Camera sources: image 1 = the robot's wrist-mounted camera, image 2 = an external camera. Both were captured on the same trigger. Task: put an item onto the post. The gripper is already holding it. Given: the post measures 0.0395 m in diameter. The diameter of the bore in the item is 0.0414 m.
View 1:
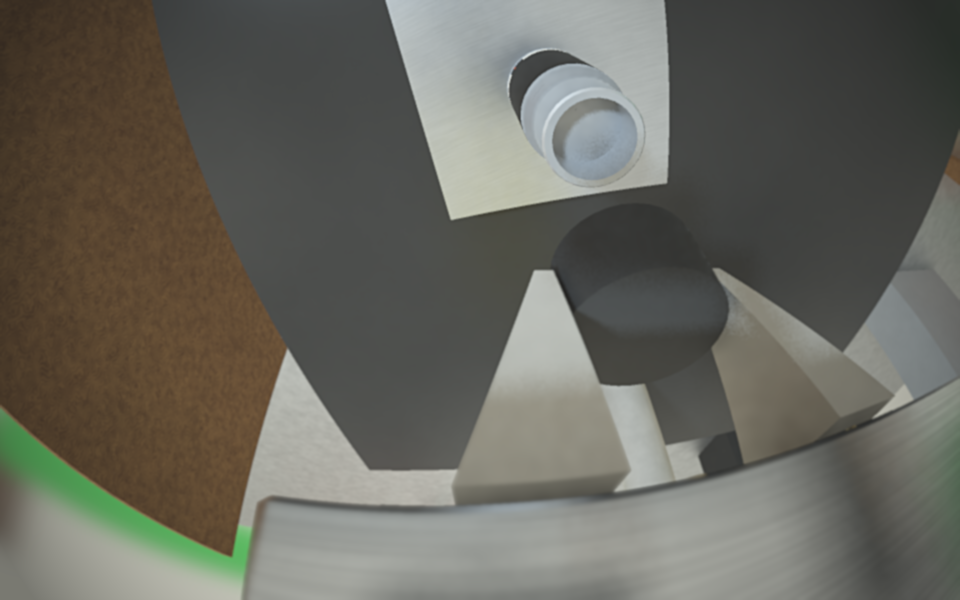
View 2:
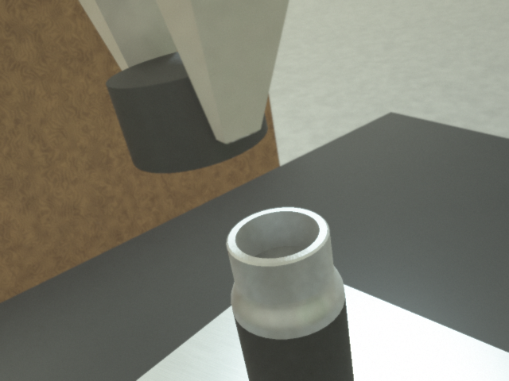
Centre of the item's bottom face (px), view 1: (624, 268)
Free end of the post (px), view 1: (596, 140)
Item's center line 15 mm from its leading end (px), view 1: (637, 304)
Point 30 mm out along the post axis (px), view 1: (625, 176)
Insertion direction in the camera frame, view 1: [-0.04, -0.68, 0.73]
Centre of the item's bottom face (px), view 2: (200, 143)
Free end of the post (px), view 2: (277, 233)
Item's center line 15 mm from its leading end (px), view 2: (188, 99)
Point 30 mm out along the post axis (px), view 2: (265, 162)
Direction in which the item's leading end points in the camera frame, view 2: [0.22, 0.88, 0.42]
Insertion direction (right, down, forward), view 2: [0.16, 0.87, 0.46]
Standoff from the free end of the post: 46 mm
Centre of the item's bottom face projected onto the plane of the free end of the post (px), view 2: (226, 257)
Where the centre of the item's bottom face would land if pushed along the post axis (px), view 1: (585, 194)

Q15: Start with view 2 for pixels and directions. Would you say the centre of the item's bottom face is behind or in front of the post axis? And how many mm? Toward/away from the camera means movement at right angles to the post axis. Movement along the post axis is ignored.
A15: In front, 10 mm

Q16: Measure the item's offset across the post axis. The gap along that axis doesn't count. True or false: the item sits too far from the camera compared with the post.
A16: False

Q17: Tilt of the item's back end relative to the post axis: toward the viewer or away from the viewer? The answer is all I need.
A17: Away

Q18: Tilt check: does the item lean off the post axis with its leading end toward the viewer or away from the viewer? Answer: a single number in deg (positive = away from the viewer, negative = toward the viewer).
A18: -3

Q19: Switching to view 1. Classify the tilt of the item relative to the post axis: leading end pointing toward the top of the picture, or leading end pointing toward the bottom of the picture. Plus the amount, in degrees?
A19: Up, 1 degree

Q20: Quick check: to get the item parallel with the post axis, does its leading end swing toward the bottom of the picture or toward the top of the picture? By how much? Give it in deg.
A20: Down, 1 degree
